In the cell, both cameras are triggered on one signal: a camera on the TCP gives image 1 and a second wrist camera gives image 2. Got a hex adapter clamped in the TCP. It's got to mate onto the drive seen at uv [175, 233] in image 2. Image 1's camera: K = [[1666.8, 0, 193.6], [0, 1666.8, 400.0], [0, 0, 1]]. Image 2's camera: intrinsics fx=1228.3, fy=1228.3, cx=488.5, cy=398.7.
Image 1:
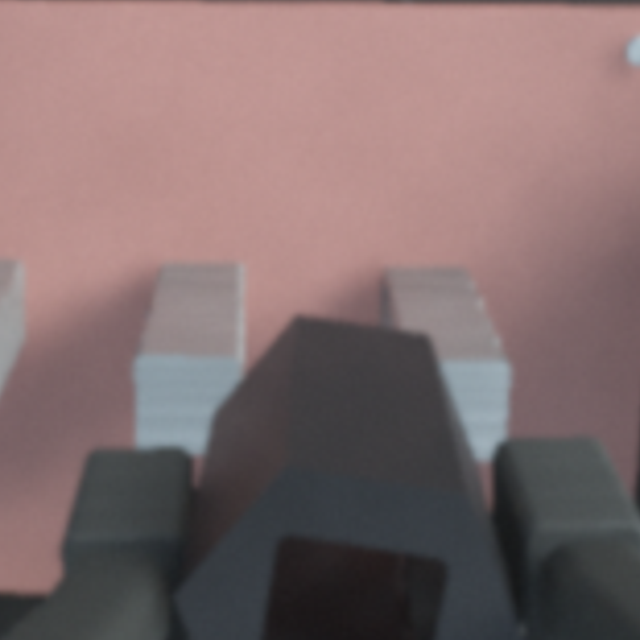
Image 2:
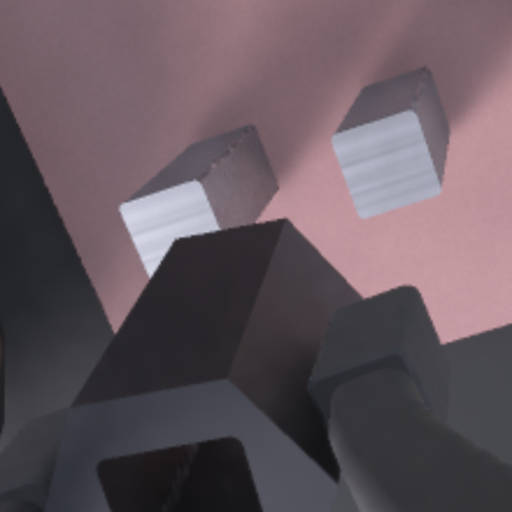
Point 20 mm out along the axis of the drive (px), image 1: [473, 472]
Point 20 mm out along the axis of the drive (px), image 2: [139, 273]
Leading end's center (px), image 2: [256, 317]
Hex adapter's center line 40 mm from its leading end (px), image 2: [202, 469]
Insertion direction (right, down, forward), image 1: [0.04, -0.33, 0.94]
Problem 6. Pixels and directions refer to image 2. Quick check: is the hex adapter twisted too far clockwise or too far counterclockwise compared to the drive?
clockwise
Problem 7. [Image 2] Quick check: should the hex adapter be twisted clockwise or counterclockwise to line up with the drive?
counterclockwise
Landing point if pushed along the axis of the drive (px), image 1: [333, 347]
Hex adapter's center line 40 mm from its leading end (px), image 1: [348, 583]
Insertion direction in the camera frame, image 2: [0.00, -0.39, 0.92]
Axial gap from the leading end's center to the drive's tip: 29 mm
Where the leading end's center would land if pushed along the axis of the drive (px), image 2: [291, 252]
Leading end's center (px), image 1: [343, 432]
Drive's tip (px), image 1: [454, 411]
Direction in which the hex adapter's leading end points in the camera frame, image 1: [0.07, -0.29, 0.96]
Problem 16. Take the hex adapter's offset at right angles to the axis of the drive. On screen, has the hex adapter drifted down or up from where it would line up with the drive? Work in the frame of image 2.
Down
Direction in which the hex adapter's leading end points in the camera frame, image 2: [-0.04, -0.42, 0.91]
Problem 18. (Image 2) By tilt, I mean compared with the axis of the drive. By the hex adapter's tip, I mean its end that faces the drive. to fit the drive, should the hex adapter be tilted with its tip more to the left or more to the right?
right
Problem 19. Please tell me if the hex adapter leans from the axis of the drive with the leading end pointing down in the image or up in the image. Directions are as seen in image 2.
Up
